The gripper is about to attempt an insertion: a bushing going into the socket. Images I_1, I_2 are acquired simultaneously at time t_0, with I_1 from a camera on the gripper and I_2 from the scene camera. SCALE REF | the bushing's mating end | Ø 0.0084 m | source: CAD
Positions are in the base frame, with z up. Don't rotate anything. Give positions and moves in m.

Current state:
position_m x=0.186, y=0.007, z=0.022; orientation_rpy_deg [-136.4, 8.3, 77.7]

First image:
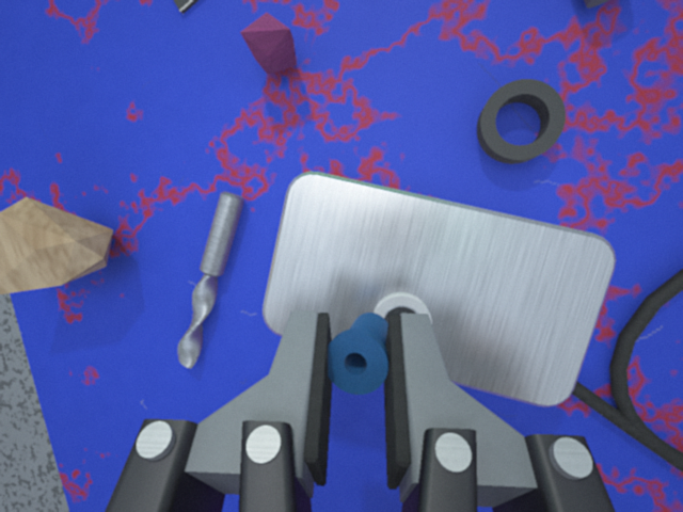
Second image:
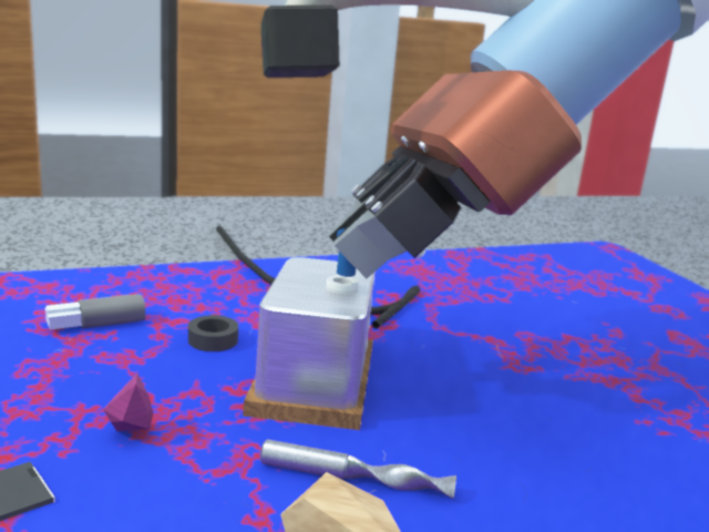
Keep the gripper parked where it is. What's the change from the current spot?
x=0.000, y=0.000, z=0.000
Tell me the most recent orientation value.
[-136.4, 8.3, 77.7]
